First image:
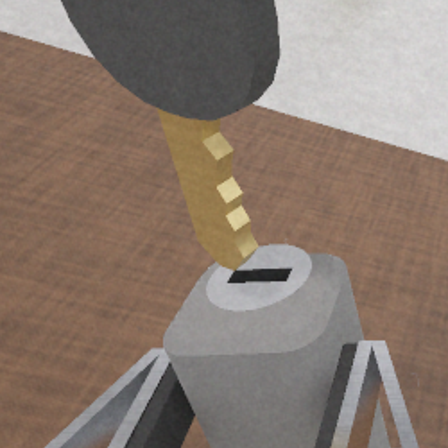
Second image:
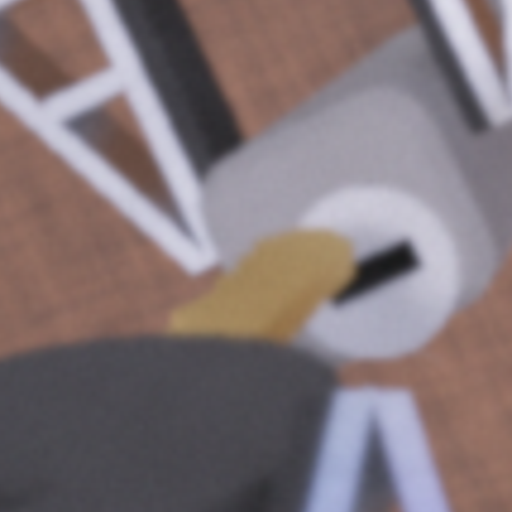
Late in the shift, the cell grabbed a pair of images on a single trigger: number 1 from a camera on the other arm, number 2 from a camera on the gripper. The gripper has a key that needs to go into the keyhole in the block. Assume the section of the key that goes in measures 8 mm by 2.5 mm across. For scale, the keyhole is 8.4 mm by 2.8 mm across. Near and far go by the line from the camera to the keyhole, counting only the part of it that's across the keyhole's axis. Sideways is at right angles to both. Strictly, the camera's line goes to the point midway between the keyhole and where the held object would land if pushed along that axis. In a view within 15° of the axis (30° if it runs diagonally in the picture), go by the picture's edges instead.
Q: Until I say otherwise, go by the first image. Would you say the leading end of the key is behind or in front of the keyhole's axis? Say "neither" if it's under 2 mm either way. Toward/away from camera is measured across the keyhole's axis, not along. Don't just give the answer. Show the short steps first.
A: The first image: tip at (234, 262), keyhole at (260, 275)
The second image: tip at (316, 243), keyhole at (371, 273)
Let g be the gap along the axis, d the offset away from the first image's camera, and s the offset to the right in the first image
s ≈ -2.4 mm
In the first image it looks 2.7 mm out along the axis: 0.8 g + 0.6 d + 0.01 s = 2.7
In the second image it looks -4.7 mm across the axis (right is positive): 0.99 d + 0.13 s = -4.7
Solving: g = 6.7 mm, d = -4.4 mm
Answer: In front
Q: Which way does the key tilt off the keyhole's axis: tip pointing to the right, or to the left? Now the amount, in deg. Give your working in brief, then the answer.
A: Tip at (234, 262)
30 mm back along its center line: (173, 45)
If it were straight, that would be at (157, 45)
The difference has a component of 15.2 px to the right
At about 10.59 px/mm, that's 15.2 / 10.59 = 1.4 mm
Its tail end leans asin(1.4 / 30) = 3° that way, so its tip points to the left
Answer: Left, 3°
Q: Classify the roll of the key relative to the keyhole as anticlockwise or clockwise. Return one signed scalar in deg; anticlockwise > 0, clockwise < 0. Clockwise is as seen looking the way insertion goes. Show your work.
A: Across its tip, its midline runs from (227, 268) to (242, 257)
Matched to the keyhole, that would run from (231, 269) to (238, 256)
So it's rolled about 25° clockwise
Answer: -25
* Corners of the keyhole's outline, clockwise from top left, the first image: (234, 270), (293, 268), (286, 281), (226, 283)
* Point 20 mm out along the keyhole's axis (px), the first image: (220, 154)
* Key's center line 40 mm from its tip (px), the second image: (54, 488)
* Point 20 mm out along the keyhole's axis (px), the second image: (291, 367)
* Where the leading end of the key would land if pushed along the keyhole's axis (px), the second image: (342, 217)
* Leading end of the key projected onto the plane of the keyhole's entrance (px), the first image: (248, 300)
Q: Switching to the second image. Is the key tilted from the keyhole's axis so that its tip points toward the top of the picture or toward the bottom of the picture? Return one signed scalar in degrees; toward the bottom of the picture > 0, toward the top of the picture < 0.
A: -1
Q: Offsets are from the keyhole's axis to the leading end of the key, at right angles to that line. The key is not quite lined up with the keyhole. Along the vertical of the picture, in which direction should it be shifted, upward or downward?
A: Downward
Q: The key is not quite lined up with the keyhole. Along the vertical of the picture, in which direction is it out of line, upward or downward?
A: Upward
